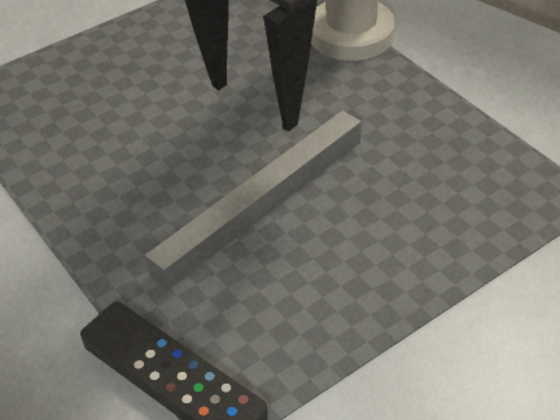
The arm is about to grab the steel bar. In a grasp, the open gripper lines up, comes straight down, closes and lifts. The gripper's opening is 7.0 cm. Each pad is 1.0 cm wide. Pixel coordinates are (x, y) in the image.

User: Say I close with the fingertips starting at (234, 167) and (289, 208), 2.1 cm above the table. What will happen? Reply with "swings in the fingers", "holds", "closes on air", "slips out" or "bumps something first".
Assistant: holds
